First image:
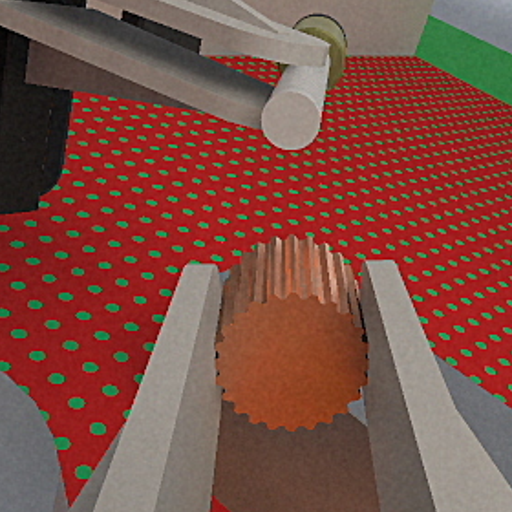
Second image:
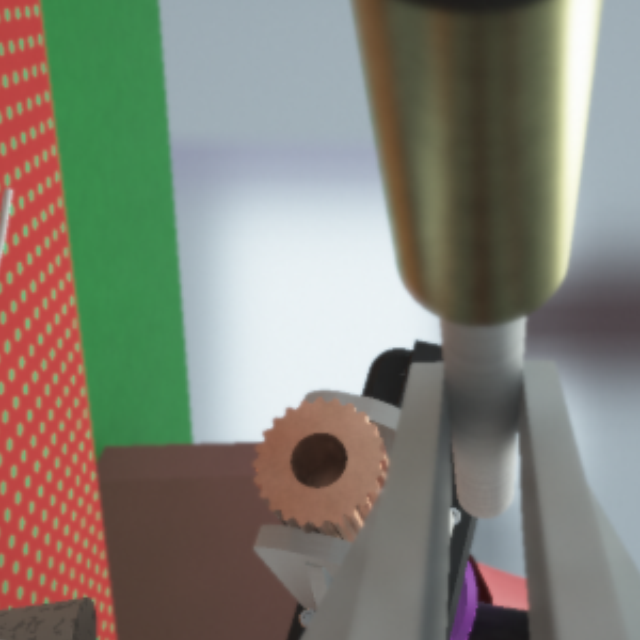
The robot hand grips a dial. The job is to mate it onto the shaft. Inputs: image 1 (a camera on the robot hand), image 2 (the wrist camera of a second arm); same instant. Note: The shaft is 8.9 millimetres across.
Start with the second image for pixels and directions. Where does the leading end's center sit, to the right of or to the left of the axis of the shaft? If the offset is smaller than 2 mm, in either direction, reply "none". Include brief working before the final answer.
Leading end at (319, 460), shaft at (485, 490)
Gap along the axis ≈ 2.6 mm
Pushed straight on, it lands at (316, 454)
Its miss has a component of 154.8 px left
Scale that way ≈ 6.38 px/mm
Offset = 154.8 / 6.38 = 24.3 mm
Answer: left

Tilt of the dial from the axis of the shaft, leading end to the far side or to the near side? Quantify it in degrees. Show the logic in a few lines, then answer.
Leading end at (319, 460)
10 mm back along its center line: (327, 475)
If it were straight, that would be at (328, 480)
The difference has a component of 4.9 px to the far side
At about 5.48 px/mm, that's 4.9 / 5.48 = 0.9 mm
Its tail end leans asin(0.9 / 10) = 5° that way, so its leading end points to the near side
Answer: near side, 5 deg

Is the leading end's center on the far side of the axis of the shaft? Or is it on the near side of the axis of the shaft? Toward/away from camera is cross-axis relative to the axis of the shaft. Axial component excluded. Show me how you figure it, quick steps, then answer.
The second image: leading end at (319, 460), shaft at (485, 490)
The first image: leading end at (290, 297), shaft at (290, 121)
Let g be the gap along the axis, d the offset away from the second image's camera, and s the offset to the right in the second image
s ≈ -24.3 mm
In the second image it looks -5.2 mm out along the axis: 0.32 g - 0.91 d - 0.25 s = -5.2
In the first image it looks 9.1 mm across the axis (right is positive): 0.99 d + 0.17 s = 9.1
Solving: g = 2.8 mm, d = 13.4 mm
Answer: far side
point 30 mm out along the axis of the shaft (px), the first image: (271, 175)
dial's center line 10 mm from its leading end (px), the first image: (291, 329)
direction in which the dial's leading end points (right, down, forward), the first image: [-0.03, -0.34, 0.94]
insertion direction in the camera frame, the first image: [0.05, -0.30, 0.95]
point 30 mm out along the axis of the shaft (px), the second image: (486, 543)
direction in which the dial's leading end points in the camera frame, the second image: [0.00, -0.43, -0.90]
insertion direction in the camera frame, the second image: [-0.02, -0.51, -0.86]
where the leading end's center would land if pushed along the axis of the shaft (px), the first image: (292, 290)

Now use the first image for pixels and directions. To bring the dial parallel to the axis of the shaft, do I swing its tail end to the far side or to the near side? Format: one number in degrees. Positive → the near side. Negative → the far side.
+1
